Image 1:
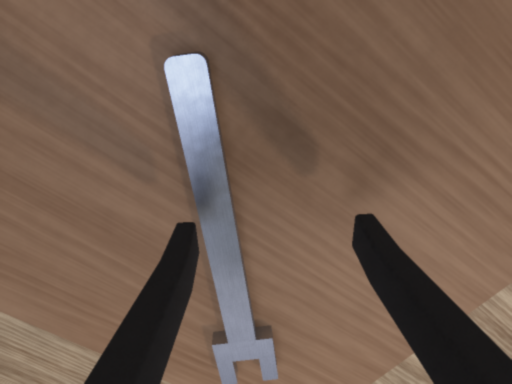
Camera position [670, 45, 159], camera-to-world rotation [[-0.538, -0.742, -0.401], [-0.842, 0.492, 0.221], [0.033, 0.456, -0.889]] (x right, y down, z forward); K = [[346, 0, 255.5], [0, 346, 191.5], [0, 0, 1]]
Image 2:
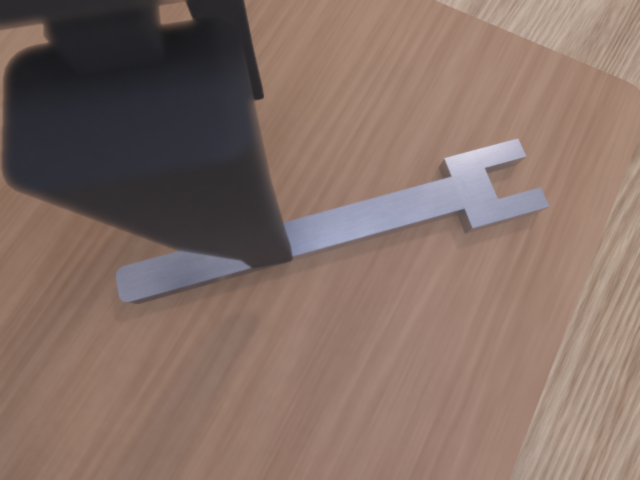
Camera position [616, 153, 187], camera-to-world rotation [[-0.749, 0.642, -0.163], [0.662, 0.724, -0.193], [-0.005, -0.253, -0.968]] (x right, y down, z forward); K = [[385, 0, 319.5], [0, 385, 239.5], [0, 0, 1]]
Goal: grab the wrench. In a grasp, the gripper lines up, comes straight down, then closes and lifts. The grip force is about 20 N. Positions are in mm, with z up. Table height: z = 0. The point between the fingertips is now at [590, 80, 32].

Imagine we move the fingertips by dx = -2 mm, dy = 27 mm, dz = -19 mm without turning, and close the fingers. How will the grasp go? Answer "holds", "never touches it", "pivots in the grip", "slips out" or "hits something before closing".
never touches it

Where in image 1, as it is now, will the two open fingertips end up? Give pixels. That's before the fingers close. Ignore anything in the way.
[161, 244] and [296, 238]

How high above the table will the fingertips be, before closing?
13 mm

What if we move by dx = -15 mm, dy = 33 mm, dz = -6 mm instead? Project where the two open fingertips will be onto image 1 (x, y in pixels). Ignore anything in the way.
[164, 283] and [303, 276]

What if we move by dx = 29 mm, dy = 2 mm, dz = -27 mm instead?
[165, 166] and [309, 160]
